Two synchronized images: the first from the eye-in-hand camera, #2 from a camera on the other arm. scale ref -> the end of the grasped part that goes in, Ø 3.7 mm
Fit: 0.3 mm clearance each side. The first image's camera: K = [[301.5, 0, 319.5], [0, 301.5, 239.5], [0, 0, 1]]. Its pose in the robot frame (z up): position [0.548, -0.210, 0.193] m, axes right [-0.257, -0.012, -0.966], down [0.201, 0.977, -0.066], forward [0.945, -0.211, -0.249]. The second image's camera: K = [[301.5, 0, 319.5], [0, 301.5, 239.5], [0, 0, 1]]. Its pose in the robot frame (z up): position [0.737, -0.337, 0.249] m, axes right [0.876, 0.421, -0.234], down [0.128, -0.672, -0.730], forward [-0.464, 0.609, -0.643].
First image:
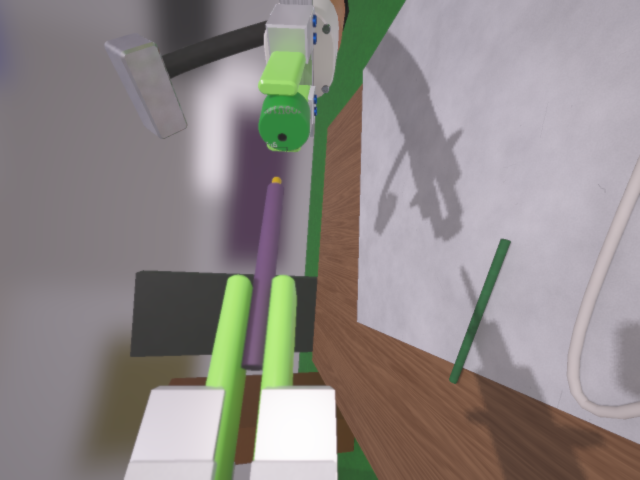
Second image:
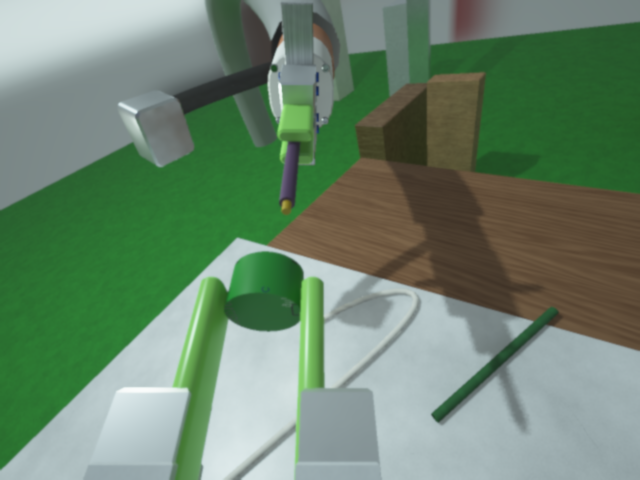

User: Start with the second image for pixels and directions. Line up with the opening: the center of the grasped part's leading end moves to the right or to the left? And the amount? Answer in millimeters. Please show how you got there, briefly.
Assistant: Tip at [286, 211], opening at [279, 270]
Gap along the axis ≈ 29.9 mm
Pushed straight in, it lands at [279, 270]
Its miss has a component of 0.0 px to the right
Scale that way ≈ 2.95 px/mm
Offset = 0.0 / 2.95 = 0.0 mm
Final answer: 0.0 mm
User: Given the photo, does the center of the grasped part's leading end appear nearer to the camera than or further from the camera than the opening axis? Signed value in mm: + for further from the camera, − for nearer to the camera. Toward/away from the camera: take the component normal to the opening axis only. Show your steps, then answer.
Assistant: The second image: tip at [286, 211], opening at [279, 270]
The first image: tip at [276, 180], opening at [282, 137]
Let g be the gap along the axis, d the offset away from the second image's camera, and s the offset to the right in the second image
s ≈ 0.0 mm
In the second image it looks 23.9 mm out along the axis: 0.8 g - 0.6 d = 23.9
In the first image it looks 0.0 mm across the axis (right is positive): 0.93 d + 0.36 s = 0.0
Solving: g = 29.9 mm, d = 0.0 mm
Final answer: 0.0
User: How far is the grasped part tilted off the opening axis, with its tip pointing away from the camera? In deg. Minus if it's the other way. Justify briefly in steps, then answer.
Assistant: Tip at [286, 211]
50 mm back along its center line: [293, 147]
If it were straight, that would be at [293, 147]
The difference has a component of 0.0 px nearer to the camera
At about 1.72 px/mm, that's 0.0 / 1.72 = 0.0 mm
Its tail end leans asin(0.0 / 50) = 0° that way
Final answer: 0
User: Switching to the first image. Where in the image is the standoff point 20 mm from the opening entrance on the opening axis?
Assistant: [278, 164]
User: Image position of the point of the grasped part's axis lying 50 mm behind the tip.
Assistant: [263, 287]
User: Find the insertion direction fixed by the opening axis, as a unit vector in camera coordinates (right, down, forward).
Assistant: [0.00, -0.80, 0.60]
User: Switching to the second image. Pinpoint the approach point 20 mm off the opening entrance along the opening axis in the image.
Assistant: [284, 228]
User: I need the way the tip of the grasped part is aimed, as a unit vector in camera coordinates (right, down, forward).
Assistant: [0.00, 0.73, -0.68]
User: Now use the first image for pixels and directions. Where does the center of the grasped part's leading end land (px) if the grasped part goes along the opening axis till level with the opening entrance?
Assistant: [282, 137]
